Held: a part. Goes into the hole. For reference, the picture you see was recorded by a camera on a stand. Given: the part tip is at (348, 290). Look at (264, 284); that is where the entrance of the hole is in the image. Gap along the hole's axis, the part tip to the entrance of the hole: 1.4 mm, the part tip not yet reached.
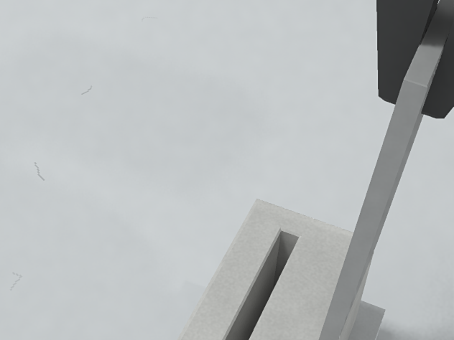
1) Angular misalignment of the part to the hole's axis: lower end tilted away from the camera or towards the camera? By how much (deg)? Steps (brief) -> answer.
If it were straight, the part would be seen about 38° from end-on
It's seen about 38° from end-on
Its back end leans 38 - 38 = 0°
Answer: 0°
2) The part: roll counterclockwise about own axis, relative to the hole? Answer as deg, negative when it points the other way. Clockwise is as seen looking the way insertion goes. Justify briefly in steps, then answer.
Across its lower end, its midline runs from (340, 287) to (356, 294)
Matched to the hole, that would run from (340, 287) to (356, 294)
So it's rolled about 0°
Answer: 0
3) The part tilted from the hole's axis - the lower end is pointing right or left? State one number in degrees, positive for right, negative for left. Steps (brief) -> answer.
Lower end at (348, 290)
50 mm back along its center line: (399, 144)
If it were straight, that would be at (386, 138)
The difference has a component of 13.6 px right
At about 5.18 px/mm, that's 13.6 / 5.18 = 2.6 mm
Its back end leans asin(2.6 / 50) = 3° that way, so its lower end points left
Answer: -3
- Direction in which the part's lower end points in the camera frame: [-0.05, 0.72, 0.69]
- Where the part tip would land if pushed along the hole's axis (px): (347, 294)
